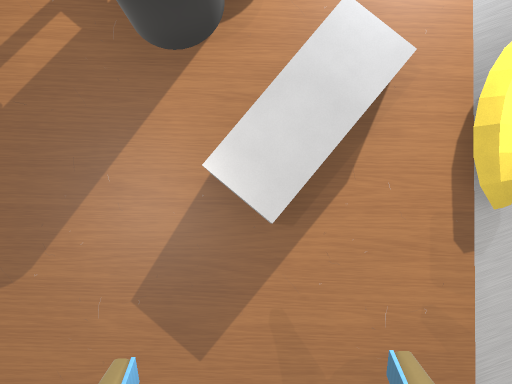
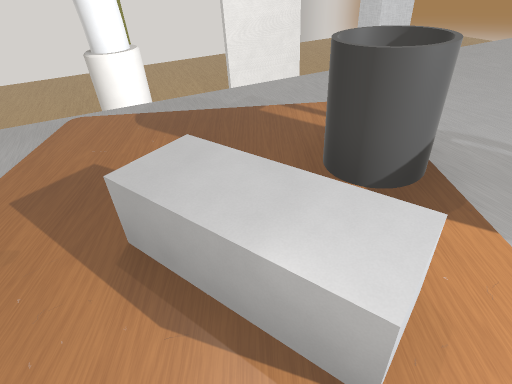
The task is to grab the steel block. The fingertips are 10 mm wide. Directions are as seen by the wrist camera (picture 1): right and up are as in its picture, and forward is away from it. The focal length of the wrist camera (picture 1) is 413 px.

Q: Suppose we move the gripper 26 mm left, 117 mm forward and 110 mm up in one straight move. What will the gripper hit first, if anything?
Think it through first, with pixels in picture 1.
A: Path of the gripper's tip: (262, 365) to (215, 100)
Height above the table: 149 mm to 39 mm
After 155 mm, a finger hits the steel block at (285, 113).
Answer: The steel block
